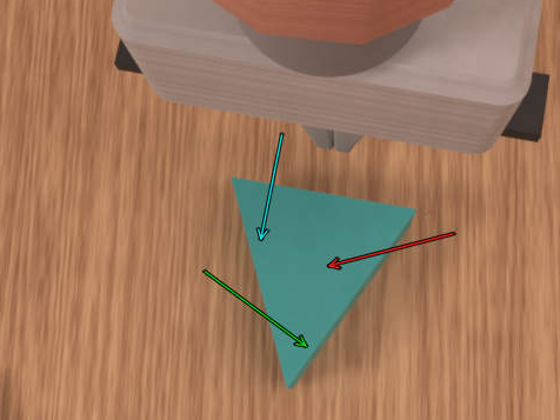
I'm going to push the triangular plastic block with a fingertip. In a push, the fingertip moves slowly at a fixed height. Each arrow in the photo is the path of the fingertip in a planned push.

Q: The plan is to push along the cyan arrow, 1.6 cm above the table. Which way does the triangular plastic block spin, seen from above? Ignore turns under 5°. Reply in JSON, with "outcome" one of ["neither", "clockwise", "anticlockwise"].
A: {"outcome": "anticlockwise"}
